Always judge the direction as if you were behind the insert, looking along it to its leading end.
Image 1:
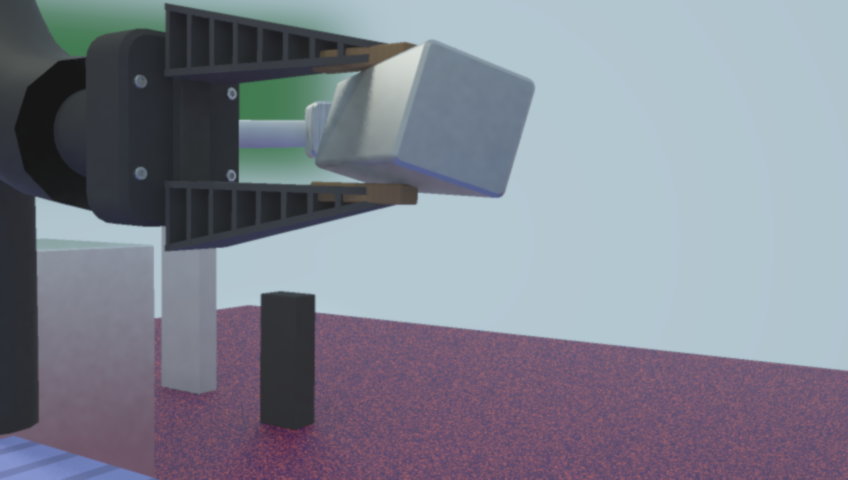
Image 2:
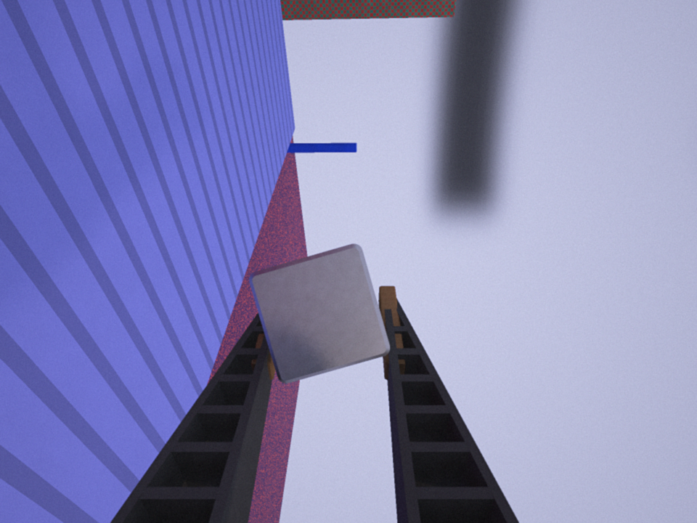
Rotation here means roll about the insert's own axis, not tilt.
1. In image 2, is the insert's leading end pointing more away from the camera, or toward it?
away
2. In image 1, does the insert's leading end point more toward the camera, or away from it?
toward
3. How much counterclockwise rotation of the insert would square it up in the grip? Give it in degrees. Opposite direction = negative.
-16
